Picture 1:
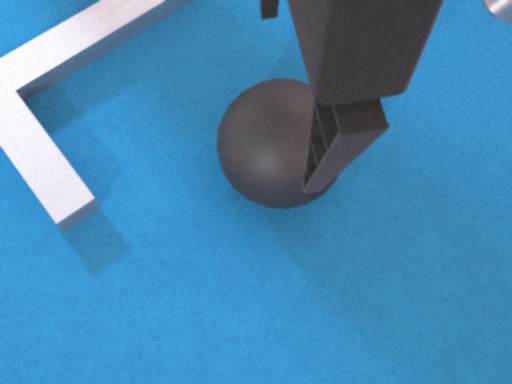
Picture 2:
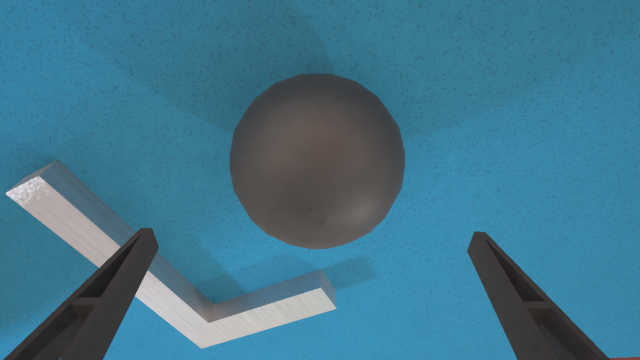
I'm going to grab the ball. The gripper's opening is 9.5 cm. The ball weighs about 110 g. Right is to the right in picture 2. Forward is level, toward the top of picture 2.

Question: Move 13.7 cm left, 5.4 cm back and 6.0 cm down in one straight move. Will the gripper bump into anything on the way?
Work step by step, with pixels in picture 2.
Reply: Path of the gripper's tip: (314, 239) to (59, 233)
Height above the table: 8.2 cm to 2.2 cm
After 4.0 cm, a finger hits the ball at (350, 231).
Answer: Yes

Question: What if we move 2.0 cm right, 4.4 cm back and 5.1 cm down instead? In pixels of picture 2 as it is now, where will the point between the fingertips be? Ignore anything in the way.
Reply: (355, 229)

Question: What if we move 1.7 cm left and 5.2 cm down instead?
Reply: (275, 153)

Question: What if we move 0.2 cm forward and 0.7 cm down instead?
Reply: (314, 219)

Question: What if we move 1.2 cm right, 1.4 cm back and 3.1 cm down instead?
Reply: (344, 210)
